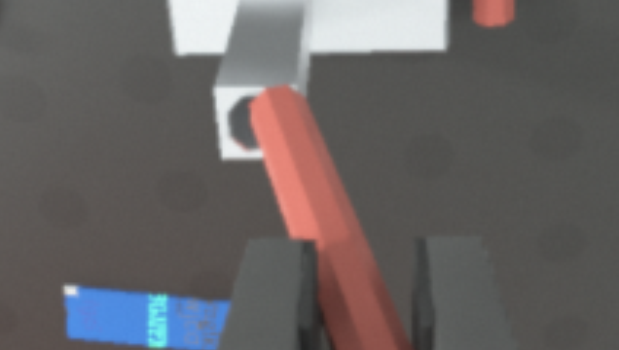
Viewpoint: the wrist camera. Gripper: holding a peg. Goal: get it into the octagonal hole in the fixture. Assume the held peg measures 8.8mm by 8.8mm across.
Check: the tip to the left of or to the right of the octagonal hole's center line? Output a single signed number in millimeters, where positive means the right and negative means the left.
2.8

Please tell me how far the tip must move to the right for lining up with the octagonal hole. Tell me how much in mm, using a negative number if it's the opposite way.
-2.8

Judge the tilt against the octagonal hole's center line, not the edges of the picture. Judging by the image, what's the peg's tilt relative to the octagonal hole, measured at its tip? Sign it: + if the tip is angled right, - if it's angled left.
-17°

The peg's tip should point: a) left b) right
b

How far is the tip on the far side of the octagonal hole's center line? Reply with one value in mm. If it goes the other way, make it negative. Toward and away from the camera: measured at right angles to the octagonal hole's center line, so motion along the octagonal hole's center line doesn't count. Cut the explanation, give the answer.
-4.2

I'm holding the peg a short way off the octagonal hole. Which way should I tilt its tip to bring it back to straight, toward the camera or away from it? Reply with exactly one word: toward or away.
away

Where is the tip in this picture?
(277,109)

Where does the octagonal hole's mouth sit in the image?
(257,124)

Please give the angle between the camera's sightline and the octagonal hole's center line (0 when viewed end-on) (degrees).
28

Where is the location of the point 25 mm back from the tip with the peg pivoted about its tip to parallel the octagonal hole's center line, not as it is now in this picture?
(265,191)

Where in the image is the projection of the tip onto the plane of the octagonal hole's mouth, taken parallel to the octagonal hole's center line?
(278,105)
